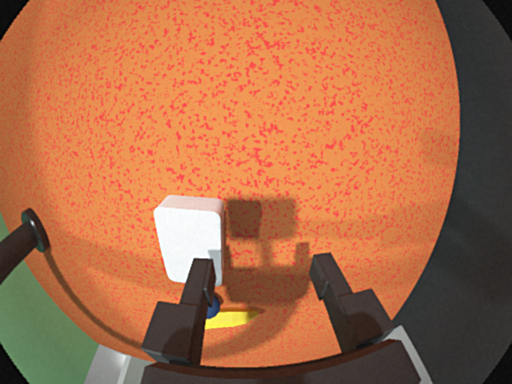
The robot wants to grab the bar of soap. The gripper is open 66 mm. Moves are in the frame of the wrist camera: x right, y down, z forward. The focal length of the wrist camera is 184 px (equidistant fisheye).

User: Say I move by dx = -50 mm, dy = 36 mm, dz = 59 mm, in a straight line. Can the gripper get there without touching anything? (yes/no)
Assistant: no

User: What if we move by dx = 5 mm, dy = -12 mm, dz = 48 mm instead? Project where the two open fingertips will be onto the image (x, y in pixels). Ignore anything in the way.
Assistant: (230, 235) and (301, 233)

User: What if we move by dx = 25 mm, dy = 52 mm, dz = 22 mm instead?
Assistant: (253, 310) and (324, 302)

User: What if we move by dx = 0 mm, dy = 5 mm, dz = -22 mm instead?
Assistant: (207, 289) and (319, 283)

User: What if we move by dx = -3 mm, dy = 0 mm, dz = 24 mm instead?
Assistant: (217, 256) and (298, 253)
